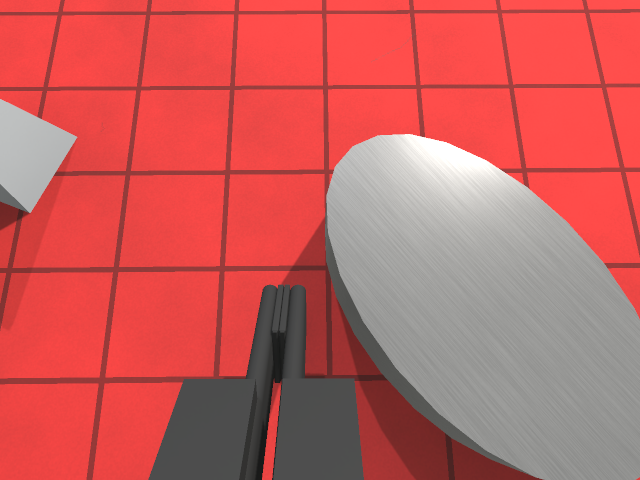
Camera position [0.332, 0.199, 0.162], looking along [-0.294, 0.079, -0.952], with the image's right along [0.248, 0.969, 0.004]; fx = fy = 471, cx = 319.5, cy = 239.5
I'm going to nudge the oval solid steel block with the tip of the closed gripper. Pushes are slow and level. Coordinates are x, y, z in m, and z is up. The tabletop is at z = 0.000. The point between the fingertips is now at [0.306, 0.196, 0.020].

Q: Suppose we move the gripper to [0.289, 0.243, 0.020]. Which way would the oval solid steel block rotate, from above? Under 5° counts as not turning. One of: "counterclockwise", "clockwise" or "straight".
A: clockwise

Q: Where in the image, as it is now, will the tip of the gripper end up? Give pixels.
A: [417, 220]

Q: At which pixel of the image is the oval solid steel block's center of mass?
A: [468, 301]

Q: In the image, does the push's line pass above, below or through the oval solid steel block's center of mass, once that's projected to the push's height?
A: Above it

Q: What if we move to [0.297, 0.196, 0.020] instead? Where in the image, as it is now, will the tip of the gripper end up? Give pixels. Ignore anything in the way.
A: [278, 280]
